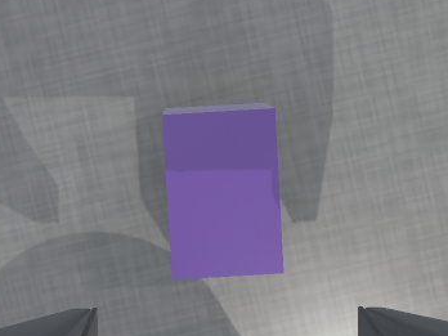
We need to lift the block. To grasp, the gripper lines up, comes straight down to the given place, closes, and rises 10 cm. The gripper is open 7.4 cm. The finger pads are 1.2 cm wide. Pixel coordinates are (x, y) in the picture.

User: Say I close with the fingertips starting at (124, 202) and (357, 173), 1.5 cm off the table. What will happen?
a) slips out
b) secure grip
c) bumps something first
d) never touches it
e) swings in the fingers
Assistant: b
